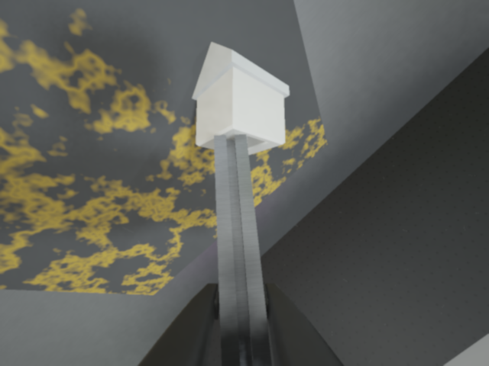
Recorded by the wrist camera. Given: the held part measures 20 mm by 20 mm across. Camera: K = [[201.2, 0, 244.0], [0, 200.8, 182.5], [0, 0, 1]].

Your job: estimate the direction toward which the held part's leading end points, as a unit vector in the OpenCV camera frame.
[-0.09, -0.92, 0.39]

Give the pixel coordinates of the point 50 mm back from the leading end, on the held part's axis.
[235, 218]

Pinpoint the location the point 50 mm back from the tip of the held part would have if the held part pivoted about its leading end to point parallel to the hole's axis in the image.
[230, 220]

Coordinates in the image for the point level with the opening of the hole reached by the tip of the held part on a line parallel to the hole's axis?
[230, 139]

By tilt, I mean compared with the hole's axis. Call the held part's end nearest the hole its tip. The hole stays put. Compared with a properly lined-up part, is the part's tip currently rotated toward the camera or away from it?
The tip is rotated 15° away from the camera.

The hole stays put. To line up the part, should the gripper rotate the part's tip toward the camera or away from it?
Rotate the tip 15° toward the camera.

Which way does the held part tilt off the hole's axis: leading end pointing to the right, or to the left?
Left

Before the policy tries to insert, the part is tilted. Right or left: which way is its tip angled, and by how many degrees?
Left, 4 degrees

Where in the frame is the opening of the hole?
[246, 143]

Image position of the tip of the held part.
[230, 144]

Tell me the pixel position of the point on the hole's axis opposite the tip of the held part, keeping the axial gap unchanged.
[246, 148]

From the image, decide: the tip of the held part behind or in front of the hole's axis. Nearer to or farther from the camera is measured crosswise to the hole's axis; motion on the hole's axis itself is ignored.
In front

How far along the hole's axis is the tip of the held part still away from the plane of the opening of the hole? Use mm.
3.4 mm

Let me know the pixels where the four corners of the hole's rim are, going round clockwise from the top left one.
[225, 144], [244, 135], [266, 142], [247, 149]
